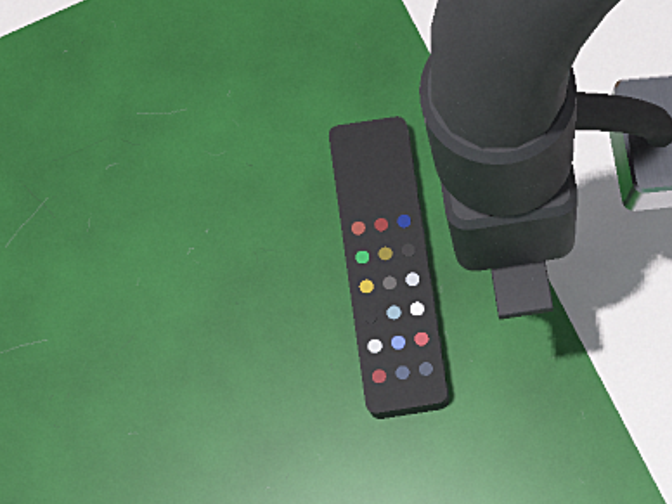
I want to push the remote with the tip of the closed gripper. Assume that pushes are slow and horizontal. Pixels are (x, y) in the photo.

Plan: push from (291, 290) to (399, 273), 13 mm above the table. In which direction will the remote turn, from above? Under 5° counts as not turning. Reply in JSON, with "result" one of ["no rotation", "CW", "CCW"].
{"result": "CCW"}
